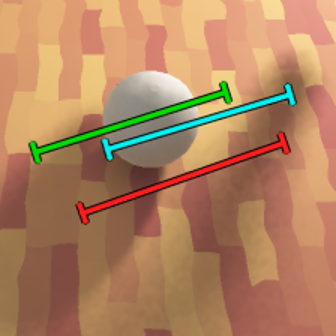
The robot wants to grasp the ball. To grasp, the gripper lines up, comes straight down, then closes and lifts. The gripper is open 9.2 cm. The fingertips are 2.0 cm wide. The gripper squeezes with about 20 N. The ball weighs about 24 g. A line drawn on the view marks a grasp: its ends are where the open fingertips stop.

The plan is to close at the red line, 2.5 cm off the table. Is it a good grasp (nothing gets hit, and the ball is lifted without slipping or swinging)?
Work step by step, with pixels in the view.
Open fingertips: [82, 213] and [283, 143]
Way in: clear.
Between the pads: nothing. They close 0.3 cm to the side of it.
Answer: No.
